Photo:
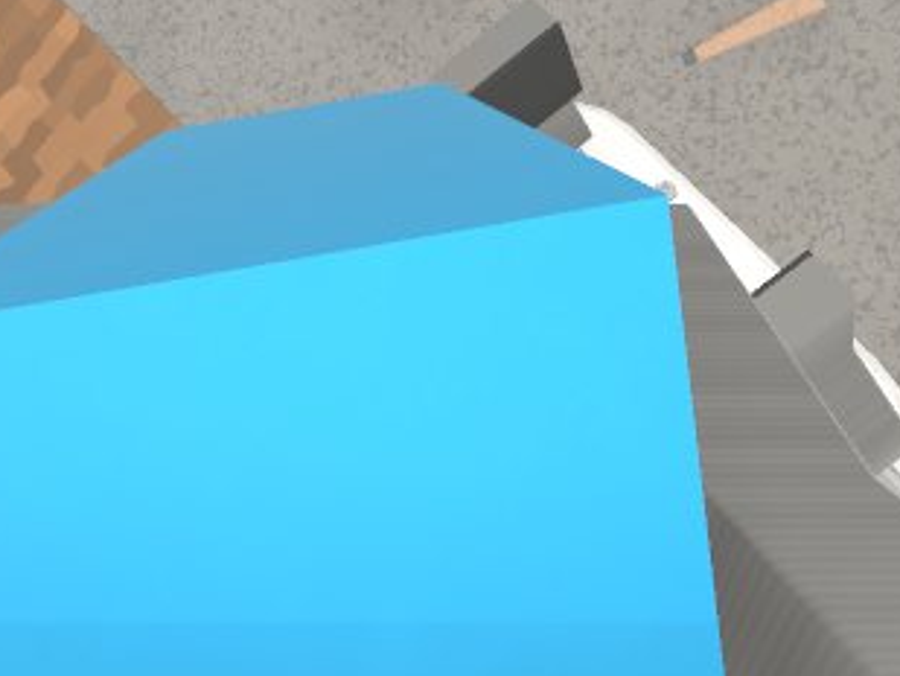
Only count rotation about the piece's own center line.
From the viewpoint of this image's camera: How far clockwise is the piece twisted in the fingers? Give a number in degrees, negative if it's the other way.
-10
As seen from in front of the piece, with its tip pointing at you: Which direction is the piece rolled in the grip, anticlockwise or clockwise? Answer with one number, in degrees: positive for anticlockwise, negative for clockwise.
-10
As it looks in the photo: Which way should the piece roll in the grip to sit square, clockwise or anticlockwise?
Clockwise
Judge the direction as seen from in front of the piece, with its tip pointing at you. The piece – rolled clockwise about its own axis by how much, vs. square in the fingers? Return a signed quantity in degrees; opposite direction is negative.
+10
